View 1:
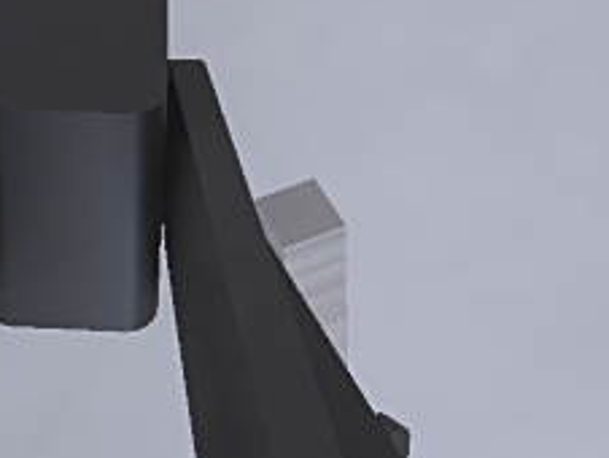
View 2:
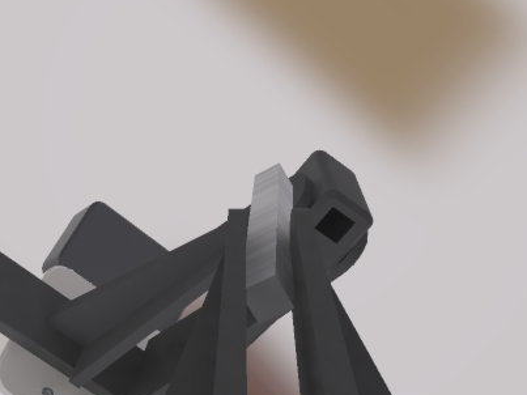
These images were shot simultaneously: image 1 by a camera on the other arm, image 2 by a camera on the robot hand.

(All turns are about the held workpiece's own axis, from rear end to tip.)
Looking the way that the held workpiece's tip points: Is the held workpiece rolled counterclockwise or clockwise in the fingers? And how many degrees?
Counterclockwise, 29°
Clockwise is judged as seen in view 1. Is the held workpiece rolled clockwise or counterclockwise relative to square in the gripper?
Clockwise
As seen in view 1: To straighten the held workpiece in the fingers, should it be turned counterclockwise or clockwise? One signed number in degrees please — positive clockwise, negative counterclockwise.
-29
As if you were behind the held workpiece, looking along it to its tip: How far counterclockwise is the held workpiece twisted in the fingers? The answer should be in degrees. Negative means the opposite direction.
29
